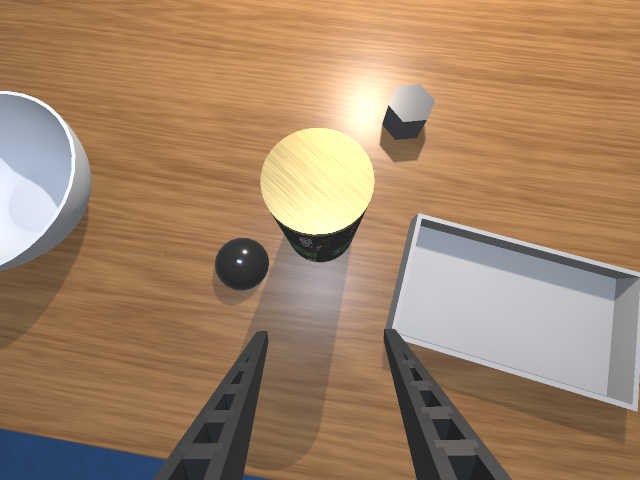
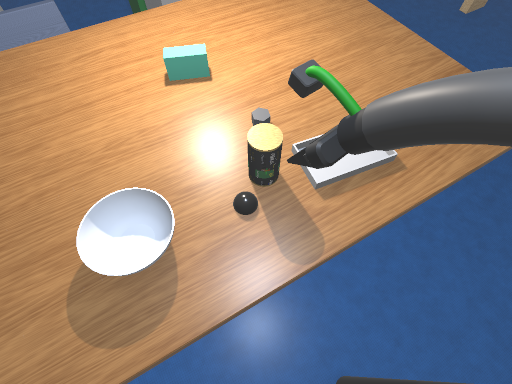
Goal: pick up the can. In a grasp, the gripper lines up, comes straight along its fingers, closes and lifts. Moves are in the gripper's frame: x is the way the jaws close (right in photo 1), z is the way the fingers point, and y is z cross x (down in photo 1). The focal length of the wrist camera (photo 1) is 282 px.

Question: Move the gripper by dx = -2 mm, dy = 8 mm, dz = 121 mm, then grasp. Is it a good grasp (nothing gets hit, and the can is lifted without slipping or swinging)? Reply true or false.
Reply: false
